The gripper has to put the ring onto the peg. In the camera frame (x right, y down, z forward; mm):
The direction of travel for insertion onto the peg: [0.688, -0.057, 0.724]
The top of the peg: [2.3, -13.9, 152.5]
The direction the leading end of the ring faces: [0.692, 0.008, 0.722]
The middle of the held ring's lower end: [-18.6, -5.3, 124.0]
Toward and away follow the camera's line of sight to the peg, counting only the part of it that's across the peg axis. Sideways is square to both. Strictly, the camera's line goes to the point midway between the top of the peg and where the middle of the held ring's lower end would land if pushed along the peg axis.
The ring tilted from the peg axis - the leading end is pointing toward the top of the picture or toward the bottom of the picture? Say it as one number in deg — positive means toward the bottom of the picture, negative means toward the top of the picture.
4
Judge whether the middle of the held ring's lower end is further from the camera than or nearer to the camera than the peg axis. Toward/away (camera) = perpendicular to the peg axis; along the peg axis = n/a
nearer
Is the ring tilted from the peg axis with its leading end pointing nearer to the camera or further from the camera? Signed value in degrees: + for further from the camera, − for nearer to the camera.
0
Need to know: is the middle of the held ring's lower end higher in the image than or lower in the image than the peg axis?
lower
